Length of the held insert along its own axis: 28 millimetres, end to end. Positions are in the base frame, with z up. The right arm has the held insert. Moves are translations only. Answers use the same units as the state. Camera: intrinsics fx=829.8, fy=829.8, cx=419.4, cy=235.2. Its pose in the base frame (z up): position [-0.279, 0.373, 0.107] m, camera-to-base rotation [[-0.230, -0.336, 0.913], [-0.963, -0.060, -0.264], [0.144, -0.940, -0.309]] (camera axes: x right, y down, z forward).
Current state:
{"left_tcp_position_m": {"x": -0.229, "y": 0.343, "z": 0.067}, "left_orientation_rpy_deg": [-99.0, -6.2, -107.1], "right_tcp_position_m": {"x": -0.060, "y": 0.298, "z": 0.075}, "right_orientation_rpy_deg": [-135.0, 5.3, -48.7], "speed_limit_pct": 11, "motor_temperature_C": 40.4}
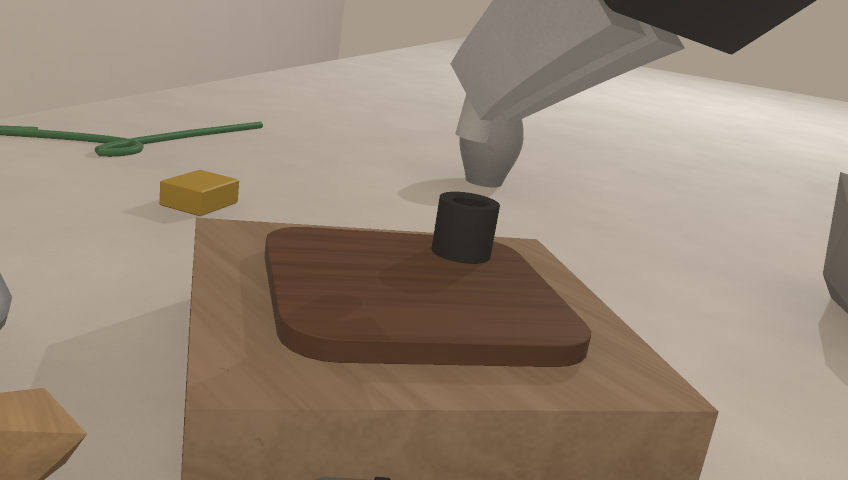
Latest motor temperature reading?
40.4 C

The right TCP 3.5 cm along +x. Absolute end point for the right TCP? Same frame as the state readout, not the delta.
{"x": -0.025, "y": 0.298, "z": 0.075}
